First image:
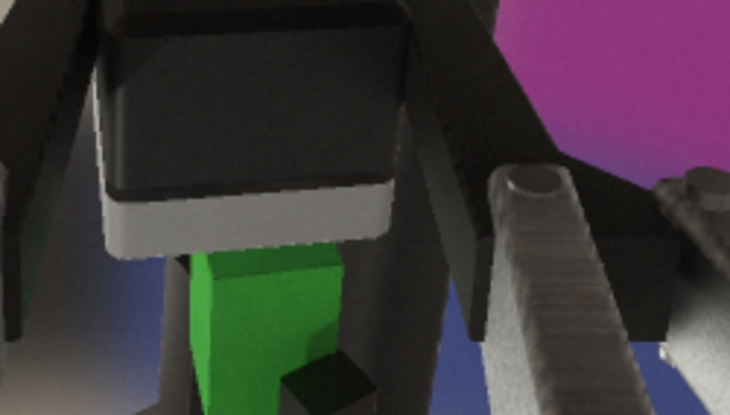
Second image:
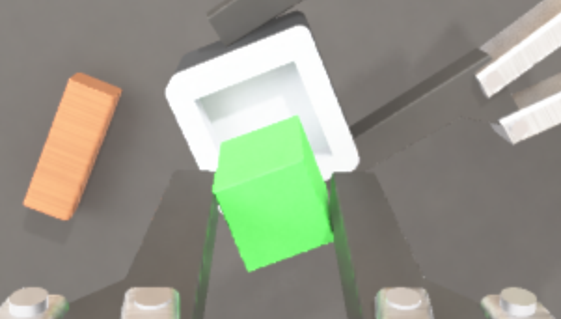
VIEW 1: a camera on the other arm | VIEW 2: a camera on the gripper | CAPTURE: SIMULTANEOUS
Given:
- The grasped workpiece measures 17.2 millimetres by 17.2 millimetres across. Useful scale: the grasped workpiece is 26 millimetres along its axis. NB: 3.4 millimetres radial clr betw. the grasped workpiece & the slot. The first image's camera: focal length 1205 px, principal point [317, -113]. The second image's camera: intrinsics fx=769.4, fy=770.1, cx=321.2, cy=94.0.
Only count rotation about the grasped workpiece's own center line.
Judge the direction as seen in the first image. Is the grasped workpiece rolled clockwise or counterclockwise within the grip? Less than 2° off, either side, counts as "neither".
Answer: Clockwise

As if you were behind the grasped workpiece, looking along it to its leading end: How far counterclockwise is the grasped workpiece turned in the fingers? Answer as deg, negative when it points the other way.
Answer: 22
